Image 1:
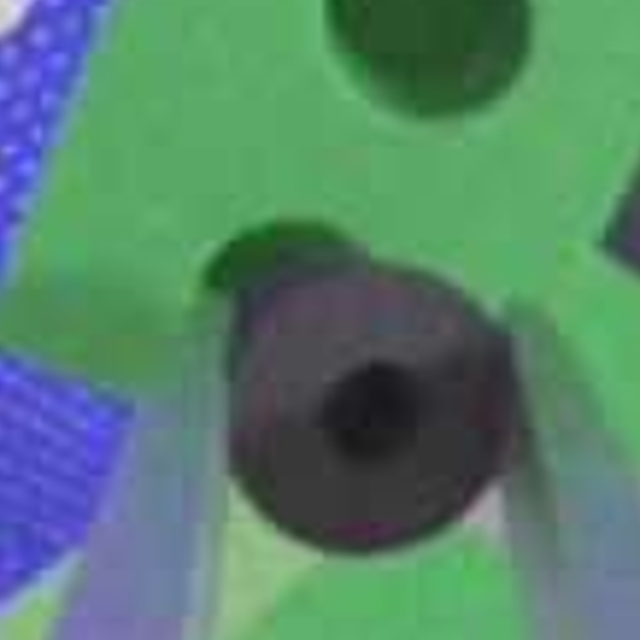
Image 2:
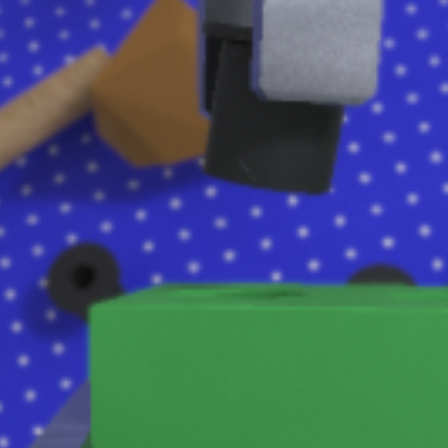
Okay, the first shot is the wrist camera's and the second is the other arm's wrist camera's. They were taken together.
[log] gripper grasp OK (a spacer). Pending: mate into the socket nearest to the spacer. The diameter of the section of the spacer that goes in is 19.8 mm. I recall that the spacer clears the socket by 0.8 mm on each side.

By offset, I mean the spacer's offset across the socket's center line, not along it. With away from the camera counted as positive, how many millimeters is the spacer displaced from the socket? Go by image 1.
-4.2 mm
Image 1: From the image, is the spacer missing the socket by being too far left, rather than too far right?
No
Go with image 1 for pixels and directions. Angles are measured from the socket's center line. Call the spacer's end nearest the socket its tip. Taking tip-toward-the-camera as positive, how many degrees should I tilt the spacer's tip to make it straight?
5.3 degrees
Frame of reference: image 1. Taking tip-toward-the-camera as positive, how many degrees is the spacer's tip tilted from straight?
-5.3 degrees
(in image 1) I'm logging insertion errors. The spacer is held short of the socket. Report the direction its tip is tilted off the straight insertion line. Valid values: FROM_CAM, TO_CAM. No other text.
FROM_CAM
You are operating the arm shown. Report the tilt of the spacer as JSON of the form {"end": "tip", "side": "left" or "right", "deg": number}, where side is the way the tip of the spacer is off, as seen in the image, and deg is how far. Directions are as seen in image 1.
{"end": "tip", "side": "left", "deg": 13.0}
